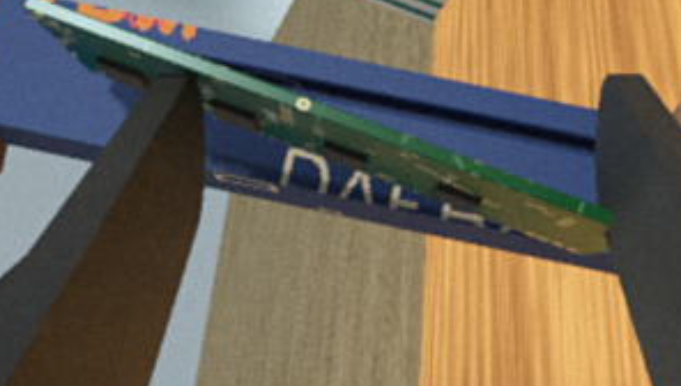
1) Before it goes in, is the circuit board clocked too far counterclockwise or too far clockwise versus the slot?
clockwise

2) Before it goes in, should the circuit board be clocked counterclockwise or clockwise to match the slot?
counterclockwise

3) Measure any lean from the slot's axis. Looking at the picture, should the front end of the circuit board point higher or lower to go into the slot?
lower

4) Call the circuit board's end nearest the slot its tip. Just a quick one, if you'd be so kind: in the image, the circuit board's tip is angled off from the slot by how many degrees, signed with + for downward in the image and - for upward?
-5°

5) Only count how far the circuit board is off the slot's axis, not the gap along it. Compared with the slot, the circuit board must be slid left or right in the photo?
Right

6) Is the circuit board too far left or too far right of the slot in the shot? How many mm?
Left, 2.4 mm

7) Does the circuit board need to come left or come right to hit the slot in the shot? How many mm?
Right, 2.4 mm

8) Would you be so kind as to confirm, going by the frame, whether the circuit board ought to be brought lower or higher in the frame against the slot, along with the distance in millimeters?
Higher, 9.2 mm

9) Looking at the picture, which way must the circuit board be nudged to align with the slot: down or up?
Up

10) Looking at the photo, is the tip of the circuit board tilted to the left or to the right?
To the left.

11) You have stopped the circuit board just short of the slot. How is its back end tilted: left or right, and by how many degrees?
Right, 4°

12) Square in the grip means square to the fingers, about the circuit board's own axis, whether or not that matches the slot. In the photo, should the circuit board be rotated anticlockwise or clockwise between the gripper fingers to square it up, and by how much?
It should be rotated 20° anticlockwise between the fingers.

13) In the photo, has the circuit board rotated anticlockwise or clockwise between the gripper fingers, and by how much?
It has rotated 20° clockwise between the fingers.
